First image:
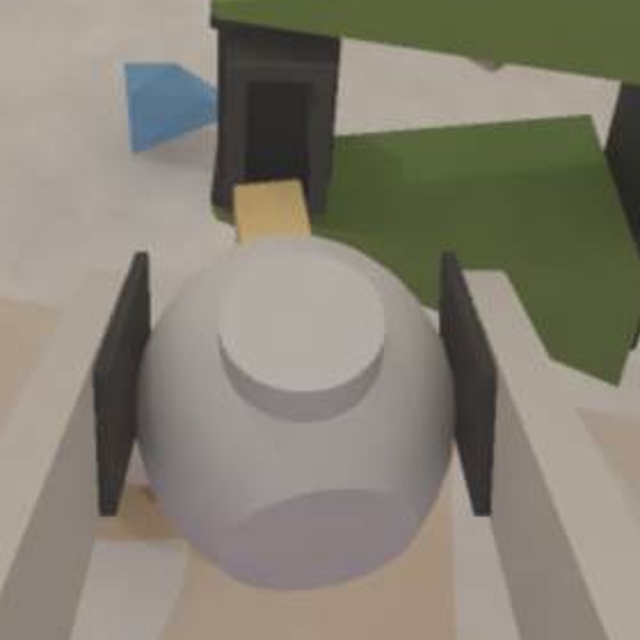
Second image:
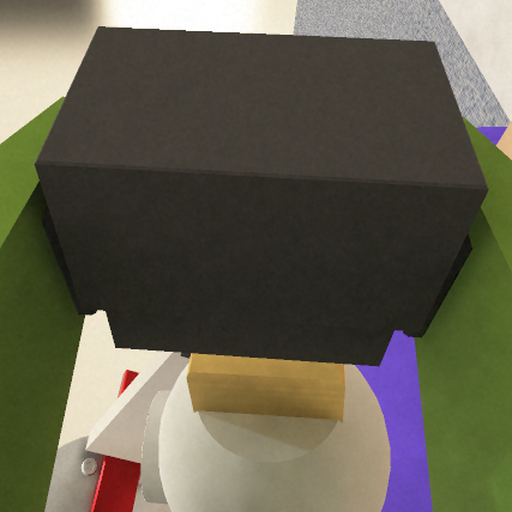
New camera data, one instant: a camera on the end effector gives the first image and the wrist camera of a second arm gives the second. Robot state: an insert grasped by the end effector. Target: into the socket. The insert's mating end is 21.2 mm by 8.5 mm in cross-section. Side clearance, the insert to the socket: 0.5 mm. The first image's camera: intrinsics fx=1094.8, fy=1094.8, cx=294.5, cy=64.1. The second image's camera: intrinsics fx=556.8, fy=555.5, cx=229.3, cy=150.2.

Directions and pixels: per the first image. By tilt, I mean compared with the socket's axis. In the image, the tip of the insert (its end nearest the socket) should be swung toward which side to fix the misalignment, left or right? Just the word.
right
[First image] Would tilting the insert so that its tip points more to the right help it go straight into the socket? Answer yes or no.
yes
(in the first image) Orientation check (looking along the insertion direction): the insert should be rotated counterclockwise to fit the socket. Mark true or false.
False
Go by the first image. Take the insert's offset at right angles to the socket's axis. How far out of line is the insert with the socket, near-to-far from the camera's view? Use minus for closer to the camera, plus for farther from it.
+3 mm
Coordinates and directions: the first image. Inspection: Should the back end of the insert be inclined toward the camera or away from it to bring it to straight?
The back end should be inclined 6° toward the camera.
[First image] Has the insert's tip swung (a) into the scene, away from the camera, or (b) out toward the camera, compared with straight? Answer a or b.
b
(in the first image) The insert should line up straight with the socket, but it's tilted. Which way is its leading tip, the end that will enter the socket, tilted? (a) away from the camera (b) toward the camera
b
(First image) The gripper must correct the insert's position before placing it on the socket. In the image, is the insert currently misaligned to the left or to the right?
To the left
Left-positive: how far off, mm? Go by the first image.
2 mm
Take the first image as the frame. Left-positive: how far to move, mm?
-2 mm
